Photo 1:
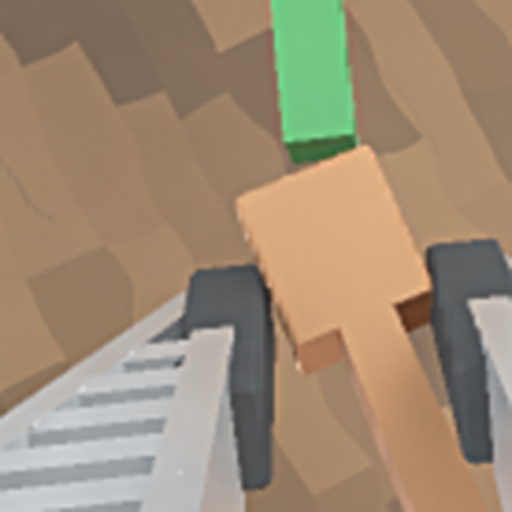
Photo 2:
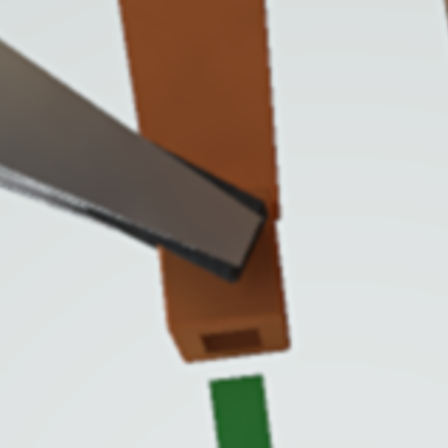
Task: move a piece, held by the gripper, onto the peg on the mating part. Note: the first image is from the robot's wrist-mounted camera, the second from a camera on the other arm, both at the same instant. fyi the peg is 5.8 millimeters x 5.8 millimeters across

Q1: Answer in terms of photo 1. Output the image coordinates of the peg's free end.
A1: (322, 149)
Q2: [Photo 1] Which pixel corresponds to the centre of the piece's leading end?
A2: (305, 193)
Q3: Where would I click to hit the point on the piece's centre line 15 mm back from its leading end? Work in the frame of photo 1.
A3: (374, 353)
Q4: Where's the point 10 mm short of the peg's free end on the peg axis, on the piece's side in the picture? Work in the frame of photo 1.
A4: (333, 262)
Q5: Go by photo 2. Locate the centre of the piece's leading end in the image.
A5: (231, 341)
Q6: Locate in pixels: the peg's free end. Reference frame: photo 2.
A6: (235, 376)
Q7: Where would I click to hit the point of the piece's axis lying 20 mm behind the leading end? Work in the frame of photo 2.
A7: (210, 157)
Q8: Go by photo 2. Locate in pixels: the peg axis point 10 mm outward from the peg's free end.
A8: (223, 279)
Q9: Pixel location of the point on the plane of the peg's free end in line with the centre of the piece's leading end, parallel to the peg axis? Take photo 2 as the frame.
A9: (236, 376)
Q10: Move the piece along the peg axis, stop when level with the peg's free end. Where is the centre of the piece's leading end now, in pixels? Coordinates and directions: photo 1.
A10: (301, 152)
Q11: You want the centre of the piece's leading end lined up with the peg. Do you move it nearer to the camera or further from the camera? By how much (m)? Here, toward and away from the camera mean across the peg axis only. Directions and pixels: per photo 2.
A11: further, 0.002 m
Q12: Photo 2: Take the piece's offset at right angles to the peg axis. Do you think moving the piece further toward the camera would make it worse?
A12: Yes
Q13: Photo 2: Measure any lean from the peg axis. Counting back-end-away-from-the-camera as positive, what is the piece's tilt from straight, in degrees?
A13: 17 degrees
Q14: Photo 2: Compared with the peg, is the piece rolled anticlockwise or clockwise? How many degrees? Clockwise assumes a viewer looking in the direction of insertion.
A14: clockwise, 4°
